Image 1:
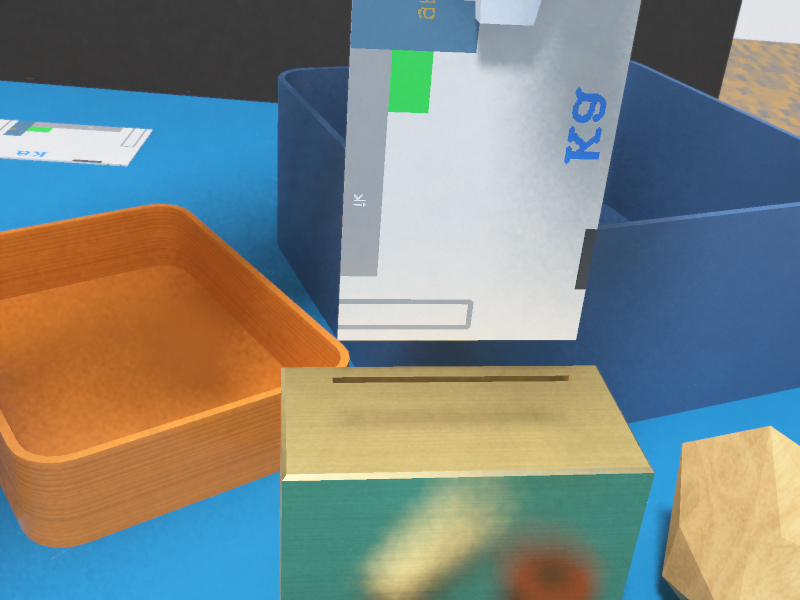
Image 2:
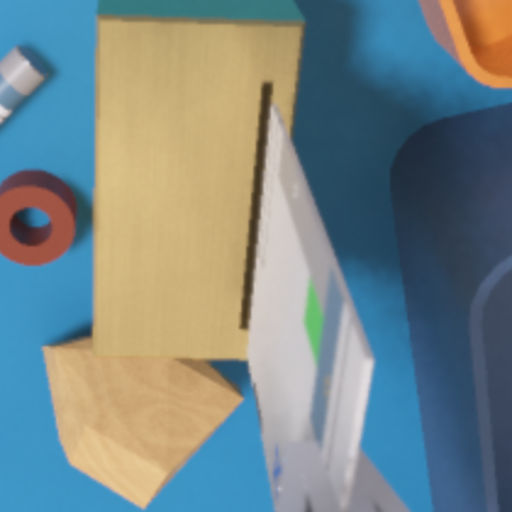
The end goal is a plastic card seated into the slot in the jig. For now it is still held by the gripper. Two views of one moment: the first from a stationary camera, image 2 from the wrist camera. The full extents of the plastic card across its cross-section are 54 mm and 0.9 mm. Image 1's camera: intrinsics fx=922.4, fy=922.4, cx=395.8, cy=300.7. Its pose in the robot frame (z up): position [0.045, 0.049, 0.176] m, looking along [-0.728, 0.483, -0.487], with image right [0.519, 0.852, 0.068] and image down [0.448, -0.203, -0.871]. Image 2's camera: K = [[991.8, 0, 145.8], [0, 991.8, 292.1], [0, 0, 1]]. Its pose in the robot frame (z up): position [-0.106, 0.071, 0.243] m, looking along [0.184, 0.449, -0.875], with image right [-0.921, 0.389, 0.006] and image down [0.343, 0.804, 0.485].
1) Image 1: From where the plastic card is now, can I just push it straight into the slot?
Yes. It's lined up and straight, so guide it straight in.
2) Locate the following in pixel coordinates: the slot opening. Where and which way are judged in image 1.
[453, 379]
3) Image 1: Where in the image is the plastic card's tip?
[458, 339]
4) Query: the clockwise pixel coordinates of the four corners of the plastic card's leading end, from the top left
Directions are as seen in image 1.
[343, 338], [568, 338], [569, 340], [343, 340]
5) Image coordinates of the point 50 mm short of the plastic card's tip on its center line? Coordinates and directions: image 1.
[484, 123]
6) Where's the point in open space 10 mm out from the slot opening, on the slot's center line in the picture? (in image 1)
[458, 342]
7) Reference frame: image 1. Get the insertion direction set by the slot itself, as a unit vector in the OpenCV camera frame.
[-0.07, 0.87, 0.49]
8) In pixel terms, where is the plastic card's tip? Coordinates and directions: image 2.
[260, 236]
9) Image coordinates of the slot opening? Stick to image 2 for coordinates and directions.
[255, 214]
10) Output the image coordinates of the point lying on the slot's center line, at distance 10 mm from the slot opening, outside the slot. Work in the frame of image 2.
[260, 235]
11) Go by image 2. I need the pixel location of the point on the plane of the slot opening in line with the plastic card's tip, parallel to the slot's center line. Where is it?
[255, 214]
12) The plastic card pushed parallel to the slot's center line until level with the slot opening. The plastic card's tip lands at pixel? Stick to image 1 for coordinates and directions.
[453, 379]
